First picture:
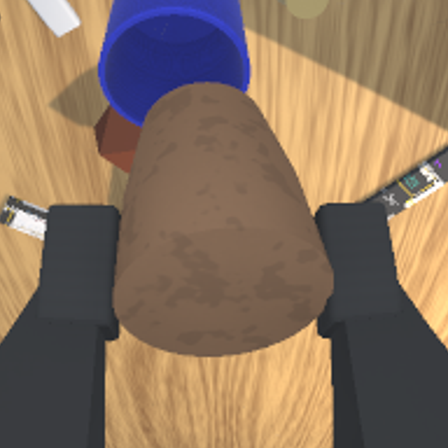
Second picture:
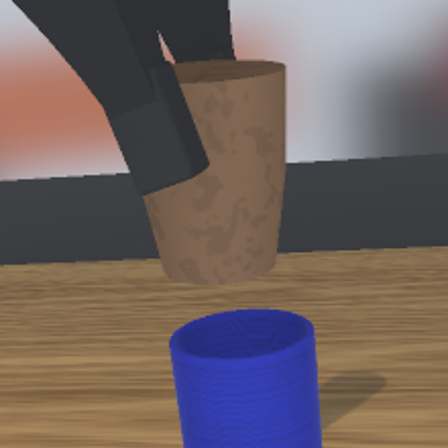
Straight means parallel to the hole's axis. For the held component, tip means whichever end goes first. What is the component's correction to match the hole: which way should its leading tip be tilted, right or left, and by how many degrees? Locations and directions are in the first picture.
Right, 3.1 degrees
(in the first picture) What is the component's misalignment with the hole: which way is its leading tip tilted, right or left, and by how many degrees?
Left, 3.1 degrees
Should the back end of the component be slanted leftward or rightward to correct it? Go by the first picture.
It should be slanted leftward.
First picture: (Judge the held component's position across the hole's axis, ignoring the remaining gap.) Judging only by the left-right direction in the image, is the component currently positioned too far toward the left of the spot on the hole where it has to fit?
No
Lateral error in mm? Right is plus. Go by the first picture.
5.2 mm
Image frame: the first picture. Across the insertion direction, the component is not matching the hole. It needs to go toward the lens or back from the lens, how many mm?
Toward the lens, 1.4 mm.
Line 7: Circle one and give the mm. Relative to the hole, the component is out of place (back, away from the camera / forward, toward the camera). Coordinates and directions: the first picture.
Back, away from the camera, 1.4 mm
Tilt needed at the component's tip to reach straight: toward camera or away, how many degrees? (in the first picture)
Toward, 2.5°
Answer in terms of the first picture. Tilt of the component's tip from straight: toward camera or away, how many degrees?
Away, 2.5°
